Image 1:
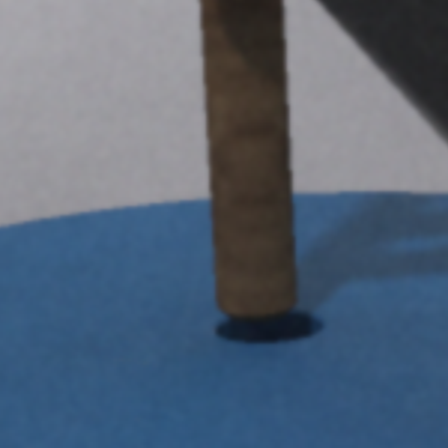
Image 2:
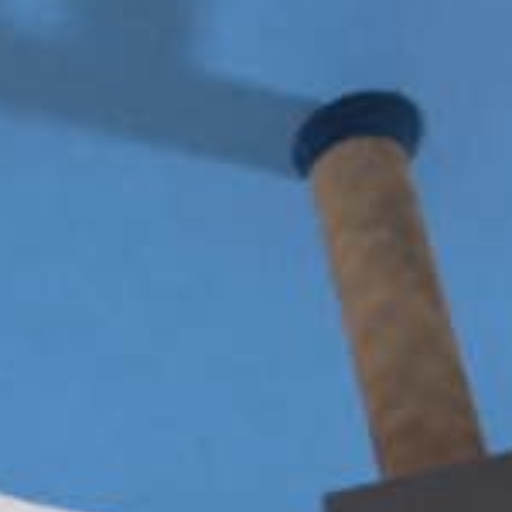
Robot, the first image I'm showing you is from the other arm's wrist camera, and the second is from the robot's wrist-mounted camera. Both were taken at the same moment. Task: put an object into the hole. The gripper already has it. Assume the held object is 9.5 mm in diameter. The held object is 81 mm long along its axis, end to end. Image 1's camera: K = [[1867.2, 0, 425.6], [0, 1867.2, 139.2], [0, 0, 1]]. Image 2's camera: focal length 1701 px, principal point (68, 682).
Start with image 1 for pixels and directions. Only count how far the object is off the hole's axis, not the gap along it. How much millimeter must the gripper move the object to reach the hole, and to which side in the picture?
1.3 mm to the right

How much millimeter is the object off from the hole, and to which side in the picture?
1.3 mm to the left

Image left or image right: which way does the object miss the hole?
Image left
